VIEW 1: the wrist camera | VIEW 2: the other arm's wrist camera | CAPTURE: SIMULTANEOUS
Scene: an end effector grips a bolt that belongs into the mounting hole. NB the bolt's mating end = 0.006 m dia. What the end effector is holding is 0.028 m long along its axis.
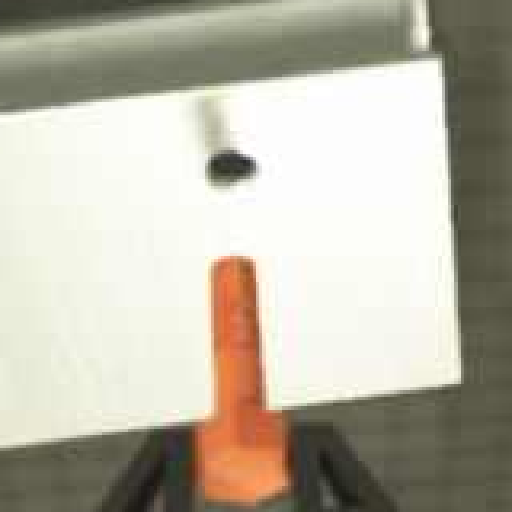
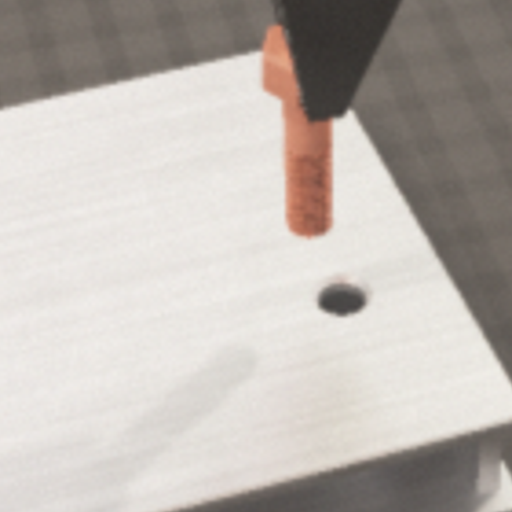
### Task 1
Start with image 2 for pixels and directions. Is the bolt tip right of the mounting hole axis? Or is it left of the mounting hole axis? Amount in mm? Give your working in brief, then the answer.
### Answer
Tip at [309, 223], mounting hole at [341, 295]
Gap along the axis ≈ 12.2 mm
Pushed straight in, it lands at [312, 298]
Its miss has a component of 29.8 px left
Scale that way ≈ 8.02 px/mm
Offset = 29.8 / 8.02 = 3.7 mm
Answer: left, 3.7 mm
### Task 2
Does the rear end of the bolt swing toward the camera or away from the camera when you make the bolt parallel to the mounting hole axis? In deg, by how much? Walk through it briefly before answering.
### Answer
Tip at [309, 223]
10 mm back along its center line: [308, 160]
If it were straight, that would be at [307, 159]
The difference has a component of 1.3 px toward the camera
At about 5.33 px/mm, that's 1.3 / 5.33 = 0.2 mm
Its rear end leans asin(0.2 / 10) = 1° that way, so its tip points away from the camera
Answer: away, 1 degree
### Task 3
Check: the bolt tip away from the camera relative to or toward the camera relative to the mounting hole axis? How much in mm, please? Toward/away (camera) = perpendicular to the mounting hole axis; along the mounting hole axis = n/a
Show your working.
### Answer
Image 2: tip at [309, 223], mounting hole at [341, 295]
Image 1: tip at [233, 268], mounting hole at [232, 172]
Let g be the gap along the axis, d the offset away from image 2's camera, and s the offset to the right in image 2
s ≈ -3.7 mm
In image 2 it looks 8.7 mm out along the axis: 0.74 g + 0.67 d + 0.01 s = 8.7
In image 1 it looks -0.2 mm across the axis (right is positive): -0.98 d + 0.18 s = -0.2
Solving: g = 12.2 mm, d = -0.5 mm
Answer: toward, 0.5 mm
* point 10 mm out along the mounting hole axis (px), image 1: [233, 233]
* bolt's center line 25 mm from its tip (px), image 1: [243, 456]
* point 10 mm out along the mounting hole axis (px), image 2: [340, 233]
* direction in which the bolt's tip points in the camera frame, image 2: [0.04, 0.76, 0.65]
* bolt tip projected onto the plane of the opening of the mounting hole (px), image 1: [231, 193]
